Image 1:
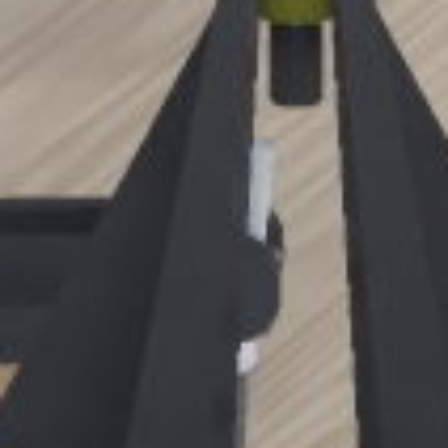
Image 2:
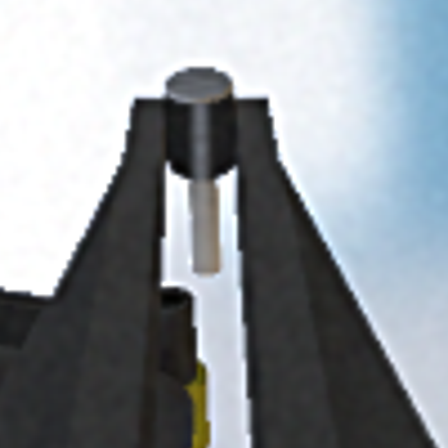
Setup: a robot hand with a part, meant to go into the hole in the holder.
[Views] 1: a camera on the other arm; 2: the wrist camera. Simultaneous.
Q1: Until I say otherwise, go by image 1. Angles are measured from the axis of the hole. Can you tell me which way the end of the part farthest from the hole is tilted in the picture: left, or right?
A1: Left
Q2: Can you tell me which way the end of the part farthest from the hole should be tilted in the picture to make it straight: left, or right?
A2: Right
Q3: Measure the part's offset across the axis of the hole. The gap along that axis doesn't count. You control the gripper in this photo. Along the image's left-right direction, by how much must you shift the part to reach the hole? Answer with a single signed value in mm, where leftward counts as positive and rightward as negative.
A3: -5 mm
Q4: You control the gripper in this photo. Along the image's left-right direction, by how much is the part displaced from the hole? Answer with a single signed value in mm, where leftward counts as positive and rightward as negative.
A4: +5 mm
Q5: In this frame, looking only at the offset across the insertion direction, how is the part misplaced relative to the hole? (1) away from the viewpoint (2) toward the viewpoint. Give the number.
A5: 1
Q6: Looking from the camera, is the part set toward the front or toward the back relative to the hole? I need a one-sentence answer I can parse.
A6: It is set toward the back.
